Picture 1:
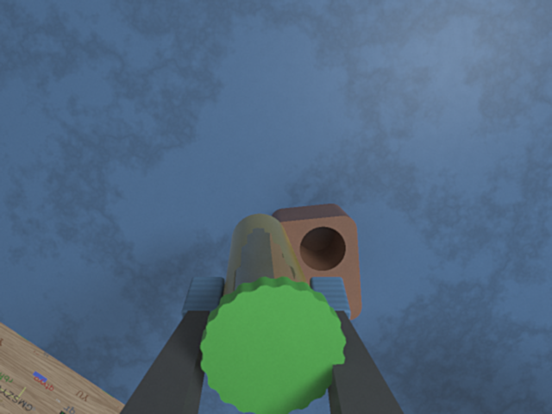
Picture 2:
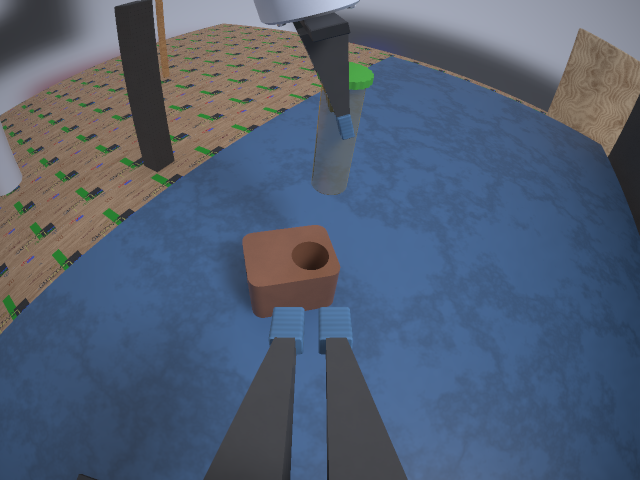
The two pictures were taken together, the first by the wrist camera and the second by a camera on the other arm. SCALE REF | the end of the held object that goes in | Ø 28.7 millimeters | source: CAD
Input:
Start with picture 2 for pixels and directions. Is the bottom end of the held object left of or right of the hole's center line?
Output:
Right
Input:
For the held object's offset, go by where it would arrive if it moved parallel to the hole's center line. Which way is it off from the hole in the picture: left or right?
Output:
Right
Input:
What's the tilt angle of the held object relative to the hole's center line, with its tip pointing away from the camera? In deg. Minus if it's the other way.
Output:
5
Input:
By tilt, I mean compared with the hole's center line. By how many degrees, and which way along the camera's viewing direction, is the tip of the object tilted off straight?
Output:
5° away from the camera
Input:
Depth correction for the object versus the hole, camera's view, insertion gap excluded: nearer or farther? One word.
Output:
nearer
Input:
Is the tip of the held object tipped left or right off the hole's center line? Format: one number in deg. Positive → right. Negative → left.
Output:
-1
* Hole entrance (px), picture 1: [322, 249]
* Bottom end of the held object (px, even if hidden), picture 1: [259, 239]
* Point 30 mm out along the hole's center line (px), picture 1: [329, 265]
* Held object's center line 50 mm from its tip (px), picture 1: [264, 277]
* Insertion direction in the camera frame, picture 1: [0.00, -0.18, 0.98]
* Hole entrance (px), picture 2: [310, 255]
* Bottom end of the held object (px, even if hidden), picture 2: [328, 183]
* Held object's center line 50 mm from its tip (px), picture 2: [336, 132]
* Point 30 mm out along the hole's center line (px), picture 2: [313, 228]
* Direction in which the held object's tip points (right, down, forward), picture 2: [-0.09, 0.62, 0.78]
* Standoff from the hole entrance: 41 mm
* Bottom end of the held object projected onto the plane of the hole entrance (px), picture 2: [324, 220]
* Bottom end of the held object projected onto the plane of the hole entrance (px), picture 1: [262, 222]
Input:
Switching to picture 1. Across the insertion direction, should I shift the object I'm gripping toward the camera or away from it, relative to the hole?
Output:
I should shift it away from the camera.
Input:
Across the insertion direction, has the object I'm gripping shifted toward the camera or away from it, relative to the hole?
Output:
It has shifted toward the camera.
